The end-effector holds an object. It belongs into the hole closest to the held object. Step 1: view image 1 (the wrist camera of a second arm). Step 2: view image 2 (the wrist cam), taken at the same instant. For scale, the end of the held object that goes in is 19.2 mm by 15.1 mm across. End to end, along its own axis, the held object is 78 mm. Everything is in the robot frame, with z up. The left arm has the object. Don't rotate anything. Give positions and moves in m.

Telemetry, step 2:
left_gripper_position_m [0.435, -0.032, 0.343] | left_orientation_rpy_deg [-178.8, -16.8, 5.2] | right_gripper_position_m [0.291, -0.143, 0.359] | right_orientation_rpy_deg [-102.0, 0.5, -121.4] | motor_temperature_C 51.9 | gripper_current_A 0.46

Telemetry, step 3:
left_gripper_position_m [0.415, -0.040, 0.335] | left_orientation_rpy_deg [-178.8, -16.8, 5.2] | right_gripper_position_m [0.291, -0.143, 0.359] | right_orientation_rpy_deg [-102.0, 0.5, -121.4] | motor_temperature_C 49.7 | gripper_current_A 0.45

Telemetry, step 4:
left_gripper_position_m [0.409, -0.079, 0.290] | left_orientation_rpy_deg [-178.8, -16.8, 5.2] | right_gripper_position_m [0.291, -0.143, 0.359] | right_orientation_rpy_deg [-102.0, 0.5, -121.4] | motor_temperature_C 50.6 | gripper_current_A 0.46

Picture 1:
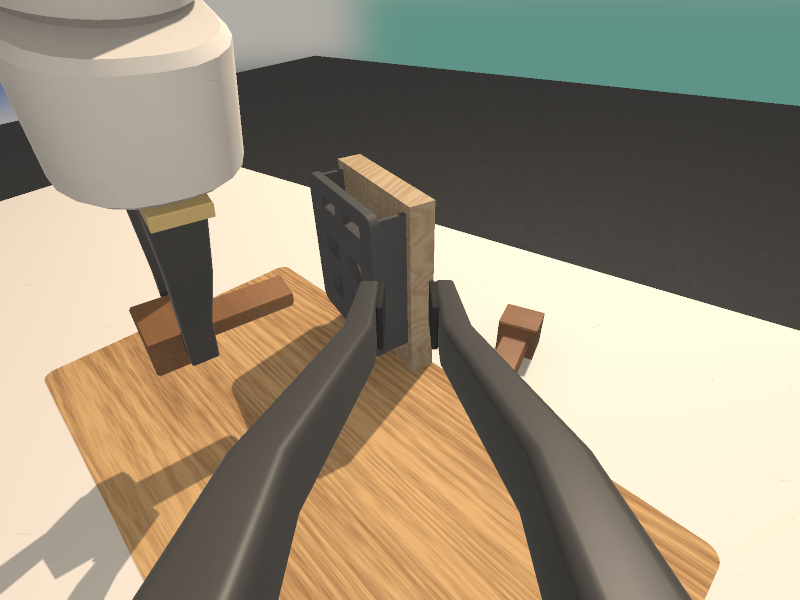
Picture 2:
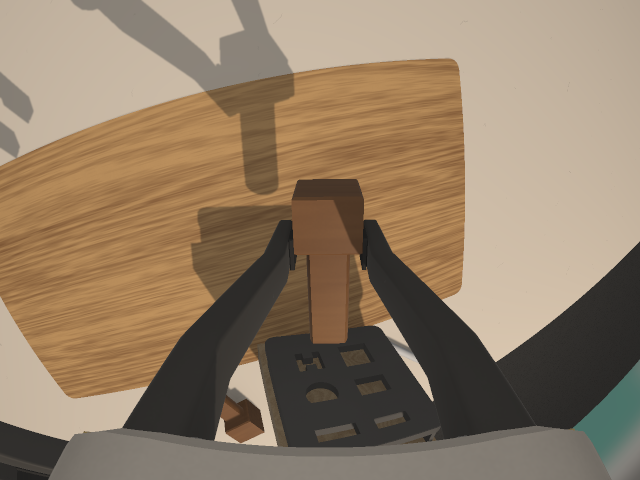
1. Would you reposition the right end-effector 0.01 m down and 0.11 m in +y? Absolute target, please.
[0.291, -0.033, 0.349]
